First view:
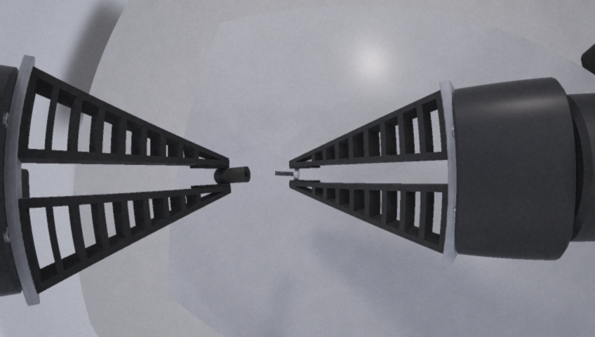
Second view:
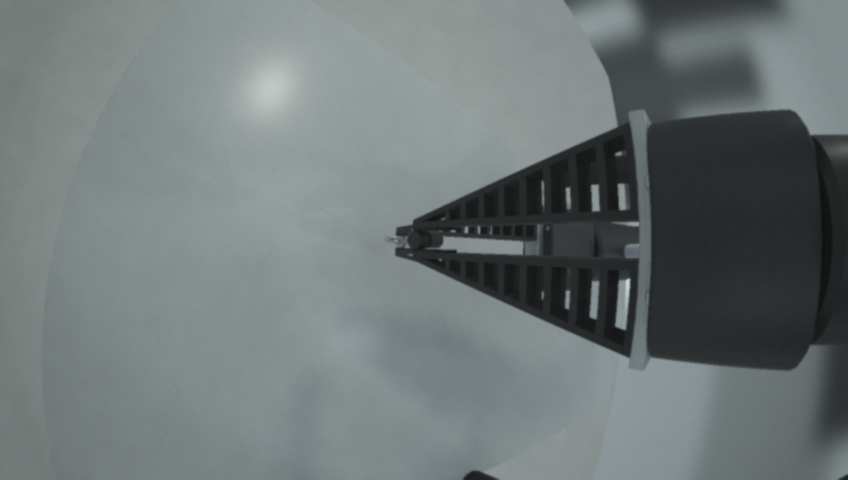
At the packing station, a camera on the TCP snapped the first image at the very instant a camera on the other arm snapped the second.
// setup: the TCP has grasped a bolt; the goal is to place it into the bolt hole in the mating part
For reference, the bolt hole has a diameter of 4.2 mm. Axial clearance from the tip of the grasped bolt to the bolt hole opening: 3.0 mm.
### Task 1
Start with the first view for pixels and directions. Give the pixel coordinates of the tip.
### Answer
(275,173)

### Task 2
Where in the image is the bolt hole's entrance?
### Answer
(247,174)

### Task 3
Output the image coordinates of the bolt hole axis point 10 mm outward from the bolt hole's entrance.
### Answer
(261,173)

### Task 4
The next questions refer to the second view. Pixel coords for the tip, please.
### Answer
(385,239)

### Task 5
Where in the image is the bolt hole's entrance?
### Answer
(436,240)

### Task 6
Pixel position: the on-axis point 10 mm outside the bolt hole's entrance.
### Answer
(445,240)

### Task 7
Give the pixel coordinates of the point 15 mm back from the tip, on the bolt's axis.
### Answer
(398,241)

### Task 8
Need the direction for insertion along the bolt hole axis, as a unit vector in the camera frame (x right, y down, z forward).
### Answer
[-0.61, 0.00, -0.79]

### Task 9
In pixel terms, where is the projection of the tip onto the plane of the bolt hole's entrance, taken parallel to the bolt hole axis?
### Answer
(382,238)

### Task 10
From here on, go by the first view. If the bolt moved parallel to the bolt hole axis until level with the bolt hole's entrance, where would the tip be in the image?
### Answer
(271,173)

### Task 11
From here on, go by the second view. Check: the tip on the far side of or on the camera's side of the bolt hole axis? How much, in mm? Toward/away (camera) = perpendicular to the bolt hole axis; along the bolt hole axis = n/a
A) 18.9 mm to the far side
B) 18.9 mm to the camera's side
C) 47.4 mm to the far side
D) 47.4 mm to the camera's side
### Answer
C

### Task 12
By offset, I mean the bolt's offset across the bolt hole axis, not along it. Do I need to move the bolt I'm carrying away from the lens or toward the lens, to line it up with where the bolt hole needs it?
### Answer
I need to move it toward the lens.

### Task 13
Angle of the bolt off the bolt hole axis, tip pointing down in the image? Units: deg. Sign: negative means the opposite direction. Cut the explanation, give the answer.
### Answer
-7

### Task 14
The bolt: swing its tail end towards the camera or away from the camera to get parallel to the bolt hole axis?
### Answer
Towards

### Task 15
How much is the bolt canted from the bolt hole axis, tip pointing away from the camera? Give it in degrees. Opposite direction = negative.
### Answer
-4
